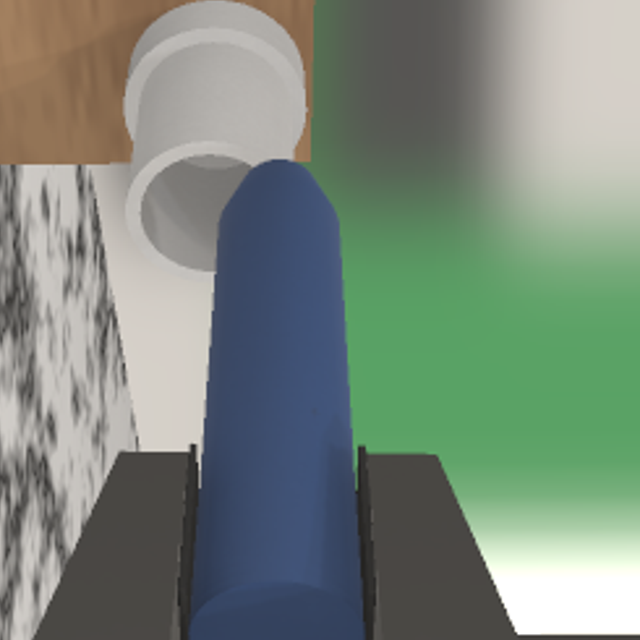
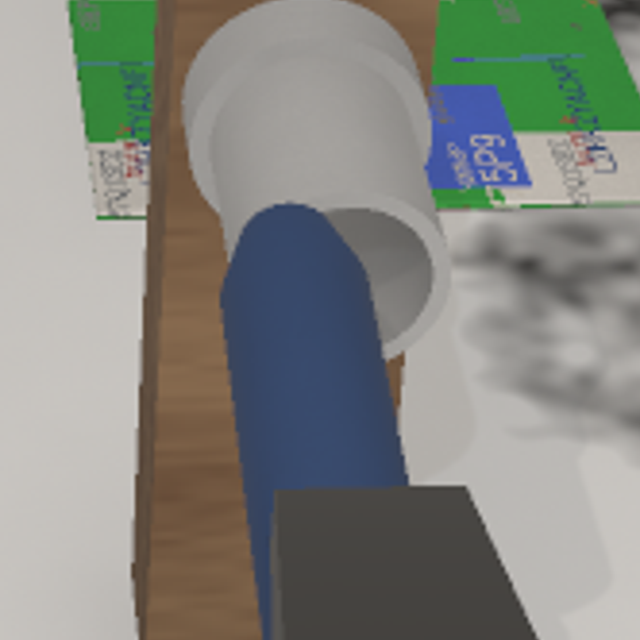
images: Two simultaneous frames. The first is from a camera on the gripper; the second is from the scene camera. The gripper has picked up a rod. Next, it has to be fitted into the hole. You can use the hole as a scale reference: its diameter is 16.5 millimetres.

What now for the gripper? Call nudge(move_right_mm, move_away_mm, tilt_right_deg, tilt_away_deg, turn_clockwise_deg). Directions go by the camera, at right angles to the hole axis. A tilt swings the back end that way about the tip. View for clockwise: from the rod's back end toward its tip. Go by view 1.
nudge(-7.7, 6.4, 1, 1, 0)
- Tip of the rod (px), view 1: [279, 192]
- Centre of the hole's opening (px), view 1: [210, 214]
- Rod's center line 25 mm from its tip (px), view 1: [278, 331]
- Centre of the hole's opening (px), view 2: [344, 283]
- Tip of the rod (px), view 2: [286, 243]
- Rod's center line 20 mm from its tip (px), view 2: [309, 383]
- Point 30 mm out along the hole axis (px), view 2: [392, 490]
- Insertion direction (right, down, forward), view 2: [-0.17, -0.50, 0.85]
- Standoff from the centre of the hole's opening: 5 mm
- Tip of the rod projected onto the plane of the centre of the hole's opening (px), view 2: [280, 212]
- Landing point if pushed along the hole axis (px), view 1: [278, 168]
